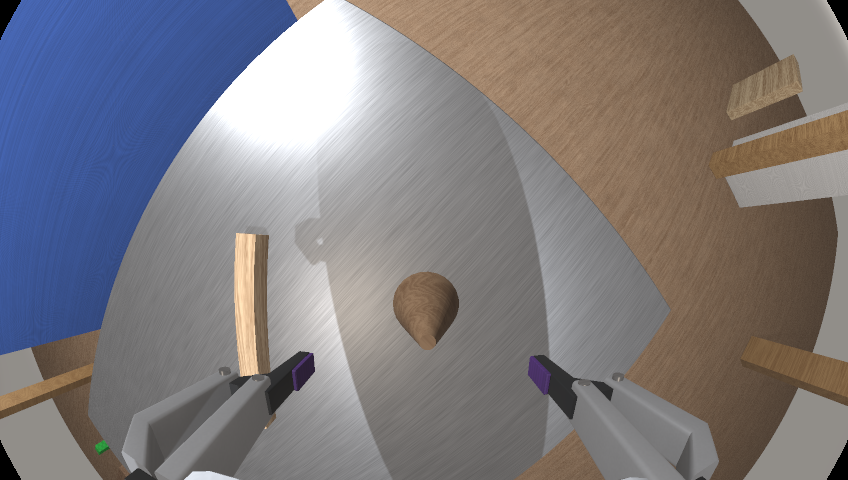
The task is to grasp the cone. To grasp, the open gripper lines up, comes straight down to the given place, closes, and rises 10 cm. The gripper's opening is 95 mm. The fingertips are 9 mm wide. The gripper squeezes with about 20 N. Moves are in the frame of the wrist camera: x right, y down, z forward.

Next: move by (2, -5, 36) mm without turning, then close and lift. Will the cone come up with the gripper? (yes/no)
yes

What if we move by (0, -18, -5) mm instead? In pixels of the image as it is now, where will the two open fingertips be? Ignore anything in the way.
(307, 327) and (535, 331)

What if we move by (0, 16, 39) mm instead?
(340, 361) and (503, 363)
